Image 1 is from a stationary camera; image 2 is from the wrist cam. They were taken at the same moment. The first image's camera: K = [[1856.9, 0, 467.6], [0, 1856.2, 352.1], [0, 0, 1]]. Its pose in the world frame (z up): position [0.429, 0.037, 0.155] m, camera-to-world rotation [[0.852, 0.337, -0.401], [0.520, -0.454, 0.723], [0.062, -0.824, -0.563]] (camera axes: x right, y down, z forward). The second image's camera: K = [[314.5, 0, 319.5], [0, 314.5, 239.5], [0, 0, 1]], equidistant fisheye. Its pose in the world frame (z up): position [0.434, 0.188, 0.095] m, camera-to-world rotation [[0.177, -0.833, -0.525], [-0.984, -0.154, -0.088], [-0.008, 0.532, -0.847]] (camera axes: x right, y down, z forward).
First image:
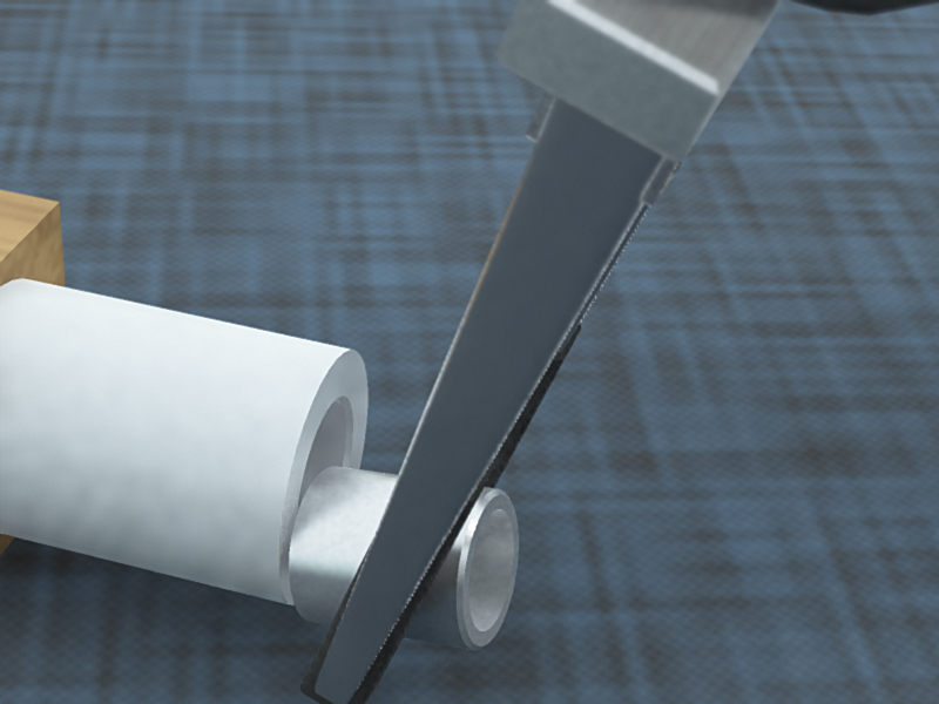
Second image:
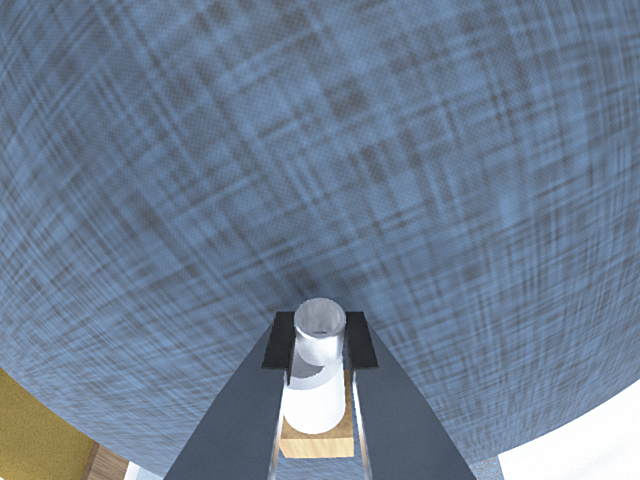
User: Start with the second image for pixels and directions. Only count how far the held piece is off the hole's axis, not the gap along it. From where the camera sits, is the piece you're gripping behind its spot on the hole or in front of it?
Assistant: Behind
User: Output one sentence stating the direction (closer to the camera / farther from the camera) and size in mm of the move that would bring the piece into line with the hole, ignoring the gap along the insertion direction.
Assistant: Move it 2.9 mm closer to the camera.
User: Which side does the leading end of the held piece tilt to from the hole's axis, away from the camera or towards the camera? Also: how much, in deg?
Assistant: 11 degrees away
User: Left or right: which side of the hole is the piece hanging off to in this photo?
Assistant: right
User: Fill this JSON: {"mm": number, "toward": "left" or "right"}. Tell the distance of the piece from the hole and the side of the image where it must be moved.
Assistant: {"mm": 7.2, "toward": "left"}
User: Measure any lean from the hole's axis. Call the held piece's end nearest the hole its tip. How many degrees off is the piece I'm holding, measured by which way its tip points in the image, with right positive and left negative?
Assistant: -3°
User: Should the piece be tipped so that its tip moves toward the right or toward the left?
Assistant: Its tip should move toward the right.
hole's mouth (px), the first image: (325, 477)
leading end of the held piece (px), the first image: (325, 544)
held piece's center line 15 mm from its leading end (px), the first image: (447, 563)
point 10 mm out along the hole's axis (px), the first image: (408, 496)
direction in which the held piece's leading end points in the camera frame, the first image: [-0.93, -0.10, 0.36]
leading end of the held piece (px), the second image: (320, 345)
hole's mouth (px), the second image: (303, 358)
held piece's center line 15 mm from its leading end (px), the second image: (320, 325)
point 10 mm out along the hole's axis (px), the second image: (300, 342)
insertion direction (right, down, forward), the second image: [0.09, 0.84, 0.53]
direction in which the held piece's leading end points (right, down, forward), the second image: [0.00, 0.74, 0.67]
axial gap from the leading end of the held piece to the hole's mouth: 0.24 cm
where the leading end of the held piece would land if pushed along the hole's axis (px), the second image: (320, 349)
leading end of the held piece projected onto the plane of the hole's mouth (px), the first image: (305, 539)
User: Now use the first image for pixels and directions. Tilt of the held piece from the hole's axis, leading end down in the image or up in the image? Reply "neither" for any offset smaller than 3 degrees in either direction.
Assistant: down
